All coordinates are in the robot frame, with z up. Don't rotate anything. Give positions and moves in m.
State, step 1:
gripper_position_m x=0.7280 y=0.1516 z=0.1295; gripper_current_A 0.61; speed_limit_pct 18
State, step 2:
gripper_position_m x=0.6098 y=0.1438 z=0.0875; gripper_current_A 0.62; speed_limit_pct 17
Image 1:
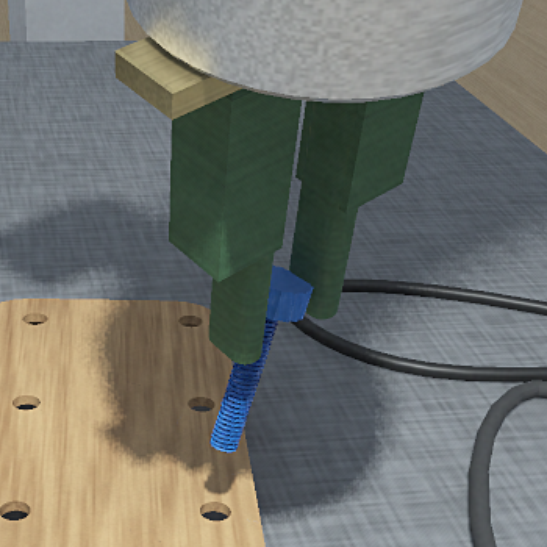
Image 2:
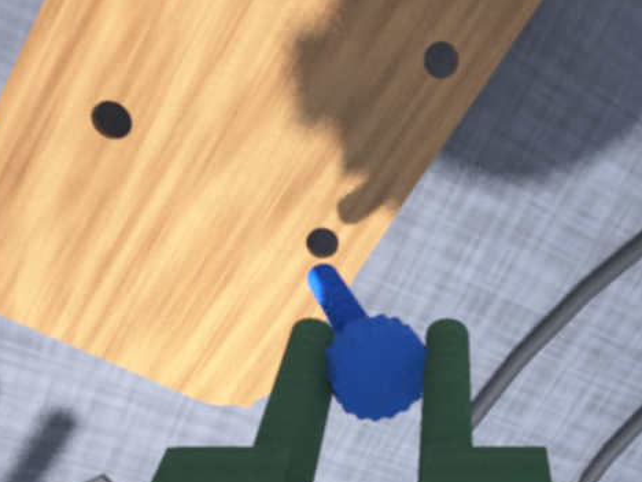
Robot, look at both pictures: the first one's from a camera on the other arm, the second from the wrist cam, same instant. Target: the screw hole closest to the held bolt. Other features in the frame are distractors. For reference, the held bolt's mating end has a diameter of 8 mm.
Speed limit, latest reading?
17%
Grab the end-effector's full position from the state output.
x=0.6098 y=0.1438 z=0.0875
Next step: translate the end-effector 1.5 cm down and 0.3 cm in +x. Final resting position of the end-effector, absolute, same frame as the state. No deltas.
x=0.6128 y=0.1438 z=0.0725
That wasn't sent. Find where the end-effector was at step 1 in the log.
x=0.7280 y=0.1516 z=0.1295
